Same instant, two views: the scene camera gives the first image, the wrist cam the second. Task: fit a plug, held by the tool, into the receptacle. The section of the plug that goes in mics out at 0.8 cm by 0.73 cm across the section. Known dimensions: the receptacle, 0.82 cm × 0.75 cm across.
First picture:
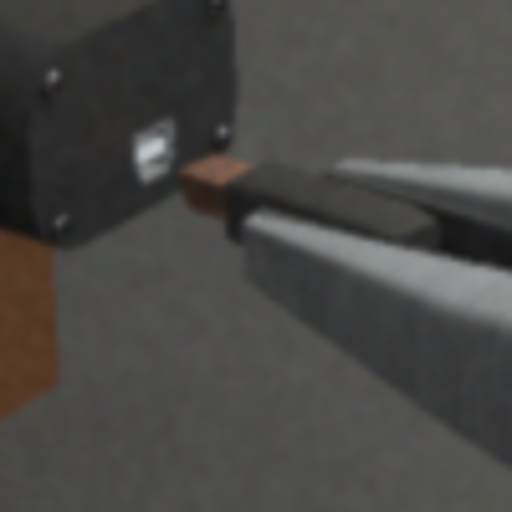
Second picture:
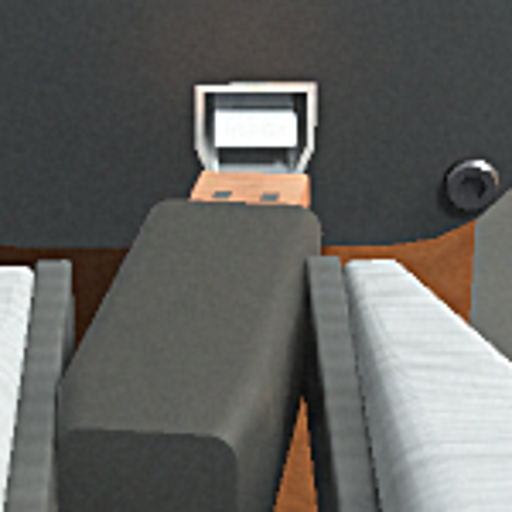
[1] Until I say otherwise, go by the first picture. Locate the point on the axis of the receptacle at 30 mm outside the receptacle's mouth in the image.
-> [303, 195]

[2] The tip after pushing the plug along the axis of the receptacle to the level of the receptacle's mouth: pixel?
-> [154, 170]

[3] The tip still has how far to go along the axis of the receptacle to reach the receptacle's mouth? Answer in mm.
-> 9.1 mm

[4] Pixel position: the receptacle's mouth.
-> [154, 152]

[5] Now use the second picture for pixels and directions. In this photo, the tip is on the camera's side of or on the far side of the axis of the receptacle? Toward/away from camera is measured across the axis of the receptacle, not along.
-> far side

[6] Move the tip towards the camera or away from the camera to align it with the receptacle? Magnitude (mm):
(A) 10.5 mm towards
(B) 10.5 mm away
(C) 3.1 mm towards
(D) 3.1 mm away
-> C

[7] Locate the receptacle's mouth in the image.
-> [255, 136]

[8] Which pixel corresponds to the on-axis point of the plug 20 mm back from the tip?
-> [218, 315]

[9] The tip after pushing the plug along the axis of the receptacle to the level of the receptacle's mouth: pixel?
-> [251, 173]

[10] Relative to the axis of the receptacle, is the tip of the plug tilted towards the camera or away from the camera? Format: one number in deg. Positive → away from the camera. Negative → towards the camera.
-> 4

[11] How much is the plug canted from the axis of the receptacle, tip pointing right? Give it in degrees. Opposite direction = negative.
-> 9

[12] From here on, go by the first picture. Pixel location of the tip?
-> [198, 183]

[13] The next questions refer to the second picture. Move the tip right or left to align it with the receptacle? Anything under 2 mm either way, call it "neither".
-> neither

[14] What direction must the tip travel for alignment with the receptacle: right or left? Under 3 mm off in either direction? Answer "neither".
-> neither

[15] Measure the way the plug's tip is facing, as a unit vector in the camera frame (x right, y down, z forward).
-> [0.15, -0.38, 0.91]

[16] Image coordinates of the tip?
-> [255, 217]
